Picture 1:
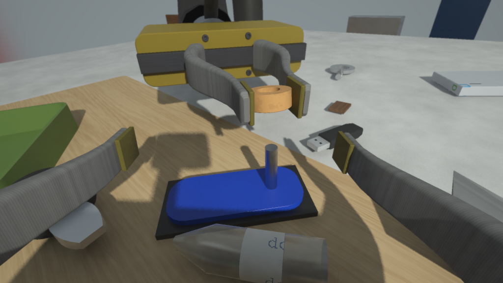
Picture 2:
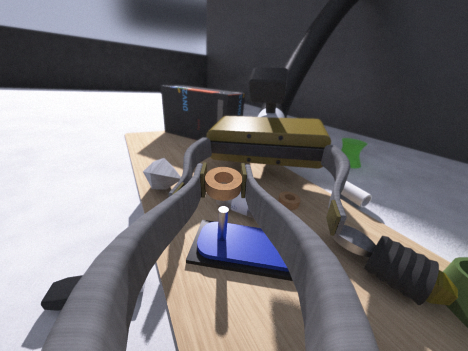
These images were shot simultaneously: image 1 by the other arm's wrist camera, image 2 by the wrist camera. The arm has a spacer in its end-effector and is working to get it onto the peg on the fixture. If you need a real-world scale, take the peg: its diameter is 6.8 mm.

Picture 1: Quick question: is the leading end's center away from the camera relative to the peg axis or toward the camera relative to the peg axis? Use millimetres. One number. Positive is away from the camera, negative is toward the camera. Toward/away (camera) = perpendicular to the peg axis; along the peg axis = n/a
5.4

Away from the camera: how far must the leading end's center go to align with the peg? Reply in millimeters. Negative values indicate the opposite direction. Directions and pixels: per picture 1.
-5.4

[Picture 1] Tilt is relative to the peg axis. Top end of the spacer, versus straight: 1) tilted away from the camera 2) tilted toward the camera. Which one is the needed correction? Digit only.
2

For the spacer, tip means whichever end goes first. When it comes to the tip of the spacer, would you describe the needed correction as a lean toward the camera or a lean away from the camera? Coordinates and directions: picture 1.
Away
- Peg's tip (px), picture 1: (271, 147)
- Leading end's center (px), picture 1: (269, 106)
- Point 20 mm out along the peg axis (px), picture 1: (271, 112)
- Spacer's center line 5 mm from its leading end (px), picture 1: (268, 96)
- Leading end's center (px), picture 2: (223, 188)
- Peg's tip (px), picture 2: (223, 209)
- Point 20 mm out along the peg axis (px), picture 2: (225, 184)
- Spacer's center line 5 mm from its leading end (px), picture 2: (223, 182)
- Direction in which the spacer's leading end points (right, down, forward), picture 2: [-0.08, 0.80, 0.60]
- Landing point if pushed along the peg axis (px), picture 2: (221, 214)
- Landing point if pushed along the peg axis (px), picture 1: (269, 141)
